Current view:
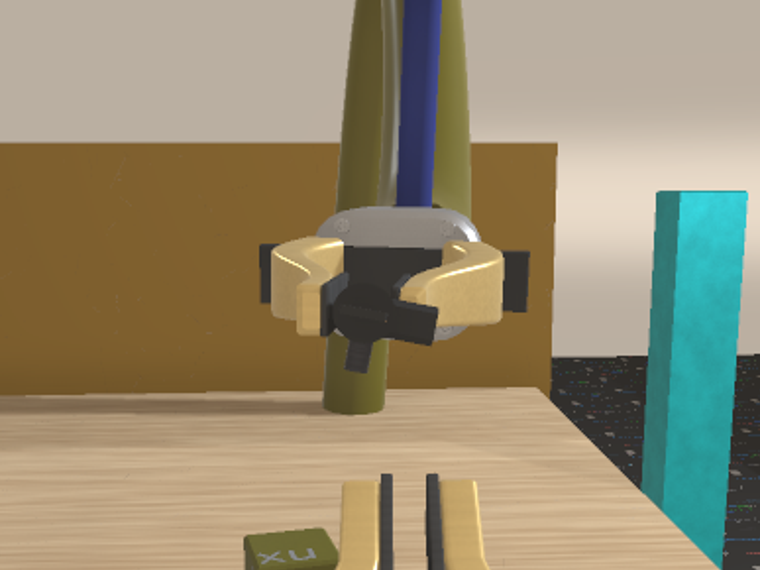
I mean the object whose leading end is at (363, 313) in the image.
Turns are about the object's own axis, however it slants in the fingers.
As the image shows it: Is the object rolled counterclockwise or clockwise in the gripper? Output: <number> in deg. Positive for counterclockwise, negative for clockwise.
-9

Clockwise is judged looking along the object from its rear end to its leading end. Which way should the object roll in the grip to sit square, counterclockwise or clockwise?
clockwise
